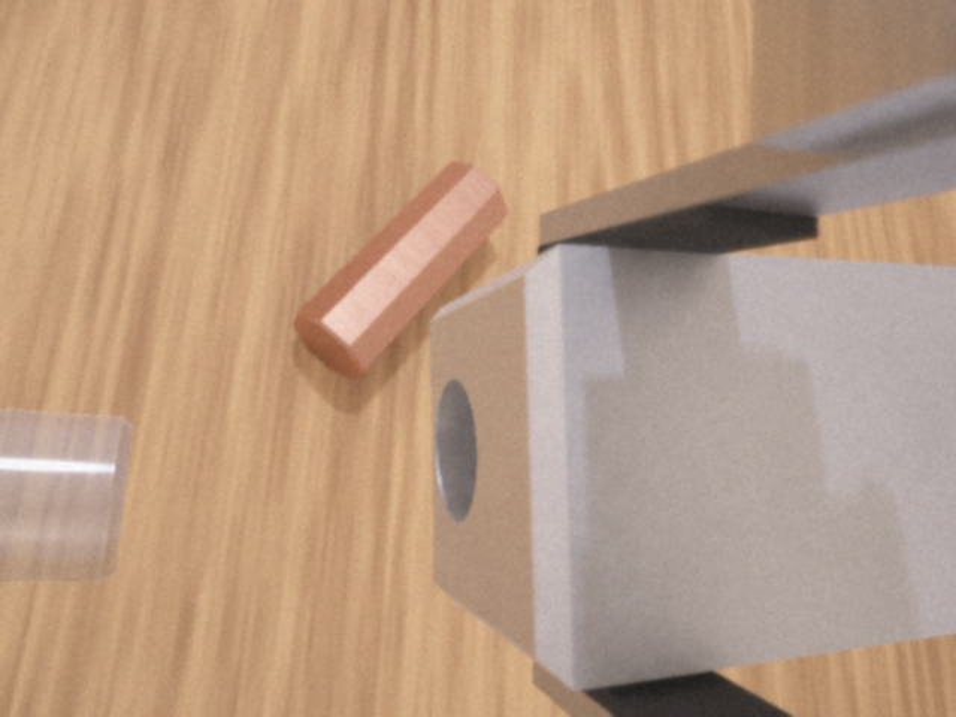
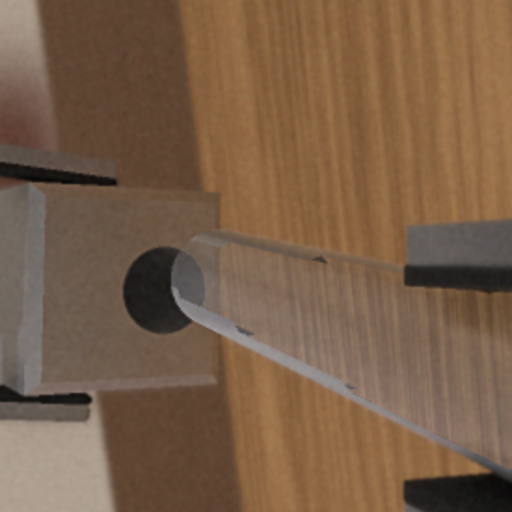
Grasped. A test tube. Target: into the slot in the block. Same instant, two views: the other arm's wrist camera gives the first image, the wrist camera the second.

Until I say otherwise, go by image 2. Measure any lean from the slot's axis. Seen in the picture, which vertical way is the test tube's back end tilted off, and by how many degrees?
Down, 6°
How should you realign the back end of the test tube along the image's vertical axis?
Tilt it up
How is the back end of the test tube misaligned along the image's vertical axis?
Tilted down
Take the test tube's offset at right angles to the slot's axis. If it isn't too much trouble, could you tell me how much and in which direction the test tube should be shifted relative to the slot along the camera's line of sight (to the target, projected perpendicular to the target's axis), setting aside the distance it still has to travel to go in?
5 mm away from the camera
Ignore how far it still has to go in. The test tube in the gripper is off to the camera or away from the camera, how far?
To the camera, 5 mm.
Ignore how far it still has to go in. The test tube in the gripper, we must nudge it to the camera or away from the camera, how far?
Away from the camera, 5 mm.
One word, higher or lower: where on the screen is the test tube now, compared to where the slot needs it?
higher
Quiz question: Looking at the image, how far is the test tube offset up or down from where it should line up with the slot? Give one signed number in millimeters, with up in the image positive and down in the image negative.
+3 mm
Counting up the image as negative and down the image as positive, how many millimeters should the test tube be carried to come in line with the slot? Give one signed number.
+3 mm
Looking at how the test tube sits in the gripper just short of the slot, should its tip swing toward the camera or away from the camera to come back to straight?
Its tip should swing 5° toward the camera.
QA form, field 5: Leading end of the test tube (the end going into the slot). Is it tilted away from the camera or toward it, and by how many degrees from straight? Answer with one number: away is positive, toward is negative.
5°
